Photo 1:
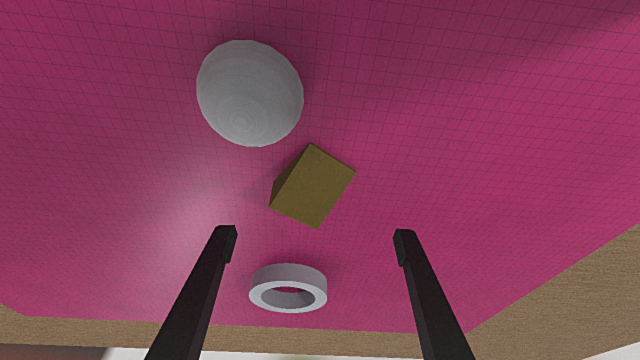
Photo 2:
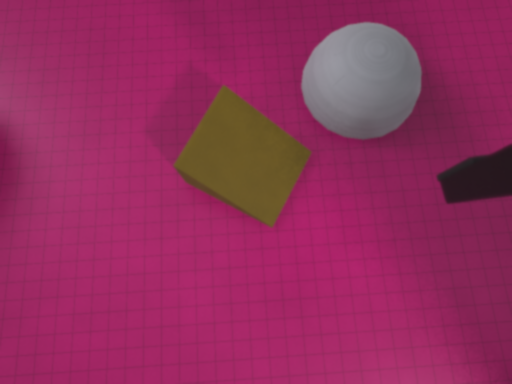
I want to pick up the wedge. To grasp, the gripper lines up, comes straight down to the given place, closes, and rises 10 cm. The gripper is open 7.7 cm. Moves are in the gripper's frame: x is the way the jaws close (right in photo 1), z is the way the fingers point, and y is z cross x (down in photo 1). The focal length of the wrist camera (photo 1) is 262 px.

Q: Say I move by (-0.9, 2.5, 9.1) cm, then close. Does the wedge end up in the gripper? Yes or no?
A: No

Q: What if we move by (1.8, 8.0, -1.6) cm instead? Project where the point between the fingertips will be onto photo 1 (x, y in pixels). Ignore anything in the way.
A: (340, 322)

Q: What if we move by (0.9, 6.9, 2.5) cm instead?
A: (327, 258)

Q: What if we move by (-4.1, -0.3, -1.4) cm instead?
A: (222, 252)

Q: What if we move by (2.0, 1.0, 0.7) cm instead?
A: (353, 233)
